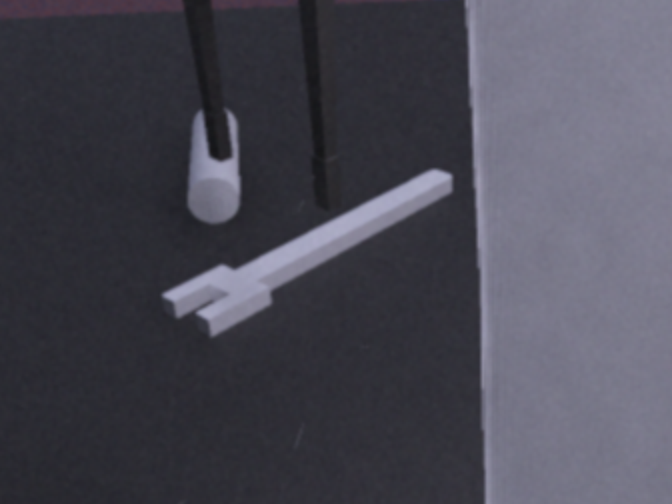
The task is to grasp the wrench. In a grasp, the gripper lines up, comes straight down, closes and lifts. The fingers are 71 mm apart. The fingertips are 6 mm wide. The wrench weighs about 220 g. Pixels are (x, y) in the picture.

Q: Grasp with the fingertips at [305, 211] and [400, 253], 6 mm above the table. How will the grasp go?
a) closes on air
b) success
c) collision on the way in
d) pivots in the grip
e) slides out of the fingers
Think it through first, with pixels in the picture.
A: Way in: clear.
The fingers overlap it by 3 mm from their tips.
Width at the pads: 15 mm
Once gripped, the pads press on it head-on.
Weight: about 220 g
Center of mass: [319, 245], 19 mm horizontally from the middle of where it's gripped
The pads can hold that.
Answer: b
